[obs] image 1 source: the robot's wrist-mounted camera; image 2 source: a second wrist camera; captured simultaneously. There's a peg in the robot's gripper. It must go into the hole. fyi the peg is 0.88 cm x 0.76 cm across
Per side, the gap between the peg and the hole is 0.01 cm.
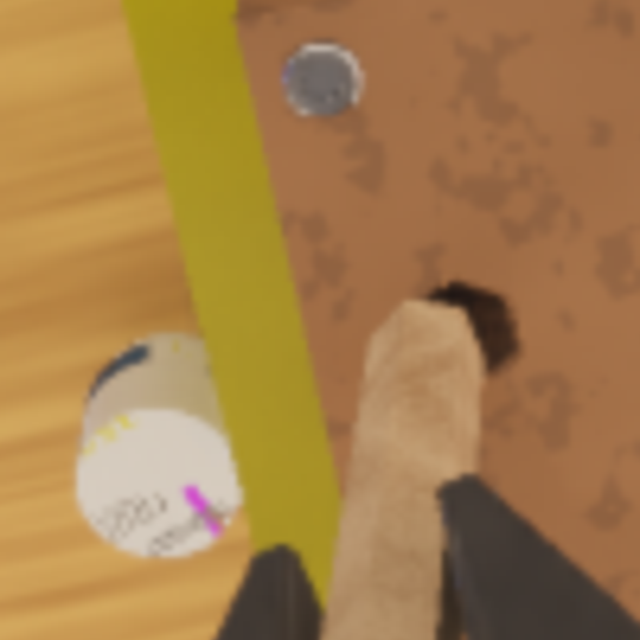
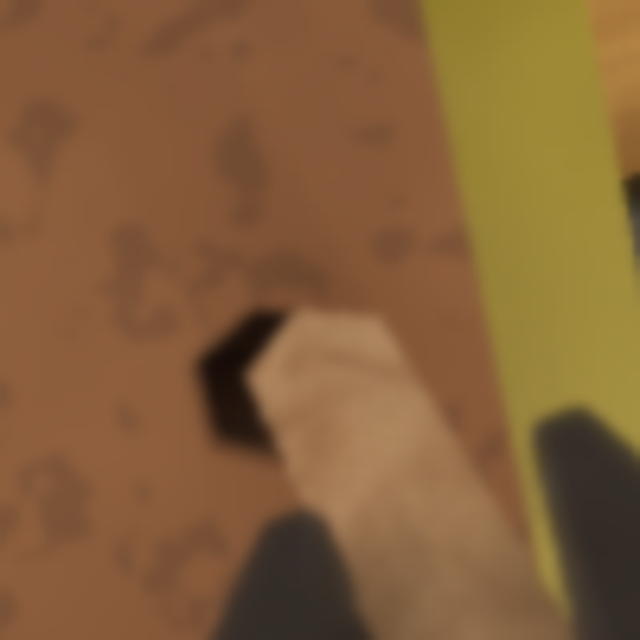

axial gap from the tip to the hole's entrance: 0.9 mm
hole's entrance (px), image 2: (277, 388)
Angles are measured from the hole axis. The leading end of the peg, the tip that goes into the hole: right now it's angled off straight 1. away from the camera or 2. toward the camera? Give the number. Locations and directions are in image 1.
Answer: 2
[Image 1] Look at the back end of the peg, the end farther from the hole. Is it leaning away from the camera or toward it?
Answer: Away
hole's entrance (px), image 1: (461, 337)
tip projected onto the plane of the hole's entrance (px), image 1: (426, 344)
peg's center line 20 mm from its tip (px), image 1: (412, 472)
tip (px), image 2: (328, 382)
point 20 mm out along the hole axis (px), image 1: (472, 446)
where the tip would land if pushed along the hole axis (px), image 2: (327, 376)
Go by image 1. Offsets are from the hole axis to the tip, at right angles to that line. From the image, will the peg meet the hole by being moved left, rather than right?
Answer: No
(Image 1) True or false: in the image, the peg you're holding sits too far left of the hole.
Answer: True
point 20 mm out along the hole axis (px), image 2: (310, 536)
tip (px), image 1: (426, 348)
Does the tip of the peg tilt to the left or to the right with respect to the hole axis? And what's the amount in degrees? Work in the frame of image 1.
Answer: 5° right
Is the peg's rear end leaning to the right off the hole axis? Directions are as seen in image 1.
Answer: no
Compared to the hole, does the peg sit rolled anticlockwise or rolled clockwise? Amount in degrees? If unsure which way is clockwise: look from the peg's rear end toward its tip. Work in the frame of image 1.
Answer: 10° anticlockwise
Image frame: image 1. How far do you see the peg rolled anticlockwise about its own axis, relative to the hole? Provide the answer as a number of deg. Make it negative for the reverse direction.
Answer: 10
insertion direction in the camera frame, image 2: [-0.06, -0.32, 0.95]
